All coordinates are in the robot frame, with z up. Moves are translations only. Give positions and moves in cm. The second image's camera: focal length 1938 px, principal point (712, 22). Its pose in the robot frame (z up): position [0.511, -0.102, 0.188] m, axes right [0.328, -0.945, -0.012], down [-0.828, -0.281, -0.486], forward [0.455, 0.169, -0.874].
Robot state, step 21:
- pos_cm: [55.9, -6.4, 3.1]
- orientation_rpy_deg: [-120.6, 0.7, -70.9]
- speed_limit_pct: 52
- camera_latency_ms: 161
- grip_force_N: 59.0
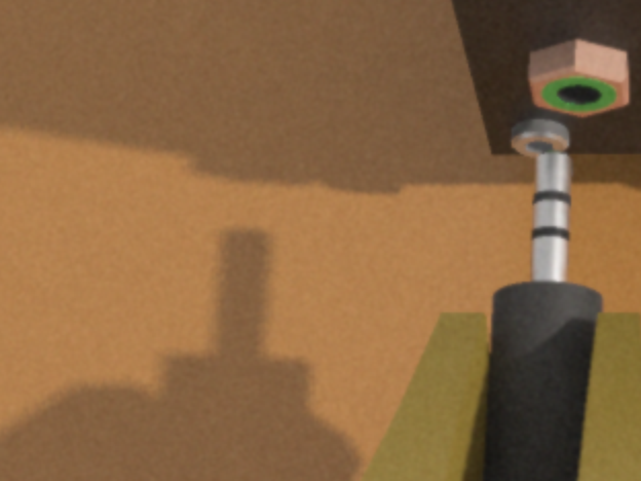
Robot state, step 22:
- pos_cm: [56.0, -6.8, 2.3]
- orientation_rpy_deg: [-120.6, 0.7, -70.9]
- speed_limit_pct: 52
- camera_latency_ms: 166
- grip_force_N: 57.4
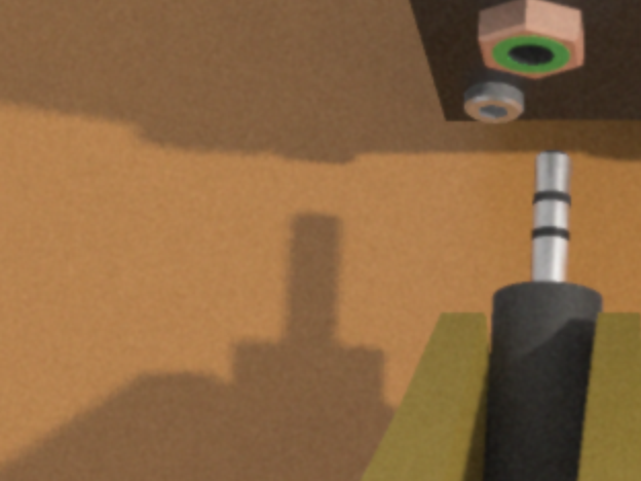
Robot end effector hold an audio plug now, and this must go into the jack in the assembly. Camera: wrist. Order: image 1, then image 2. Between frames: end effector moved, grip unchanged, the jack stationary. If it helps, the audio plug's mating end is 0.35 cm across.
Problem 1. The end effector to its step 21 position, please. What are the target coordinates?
[55.9, -6.4, 3.1]
